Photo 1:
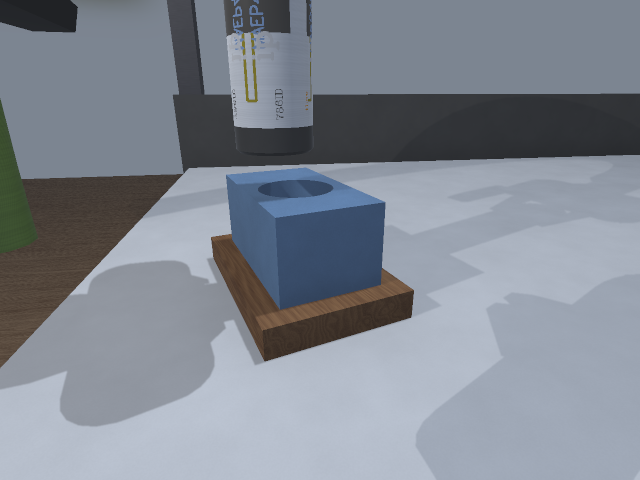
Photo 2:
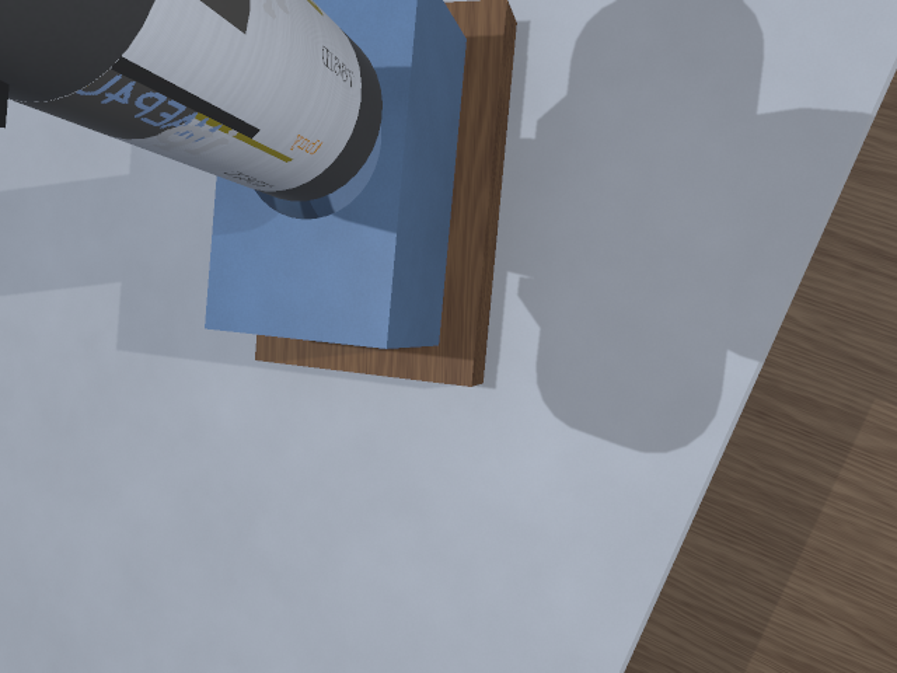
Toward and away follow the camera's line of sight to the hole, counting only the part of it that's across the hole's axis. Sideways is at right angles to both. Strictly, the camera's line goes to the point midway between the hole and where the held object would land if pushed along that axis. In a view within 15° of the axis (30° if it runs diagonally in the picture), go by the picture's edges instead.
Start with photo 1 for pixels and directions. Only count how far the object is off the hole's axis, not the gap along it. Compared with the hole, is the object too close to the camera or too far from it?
Too close
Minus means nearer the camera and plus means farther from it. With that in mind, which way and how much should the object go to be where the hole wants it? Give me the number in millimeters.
+4.3 mm
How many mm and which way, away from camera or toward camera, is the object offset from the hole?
4.3 mm toward the camera.
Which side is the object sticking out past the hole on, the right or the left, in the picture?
left
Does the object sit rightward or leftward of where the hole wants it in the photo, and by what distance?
Leftward, 12.6 mm
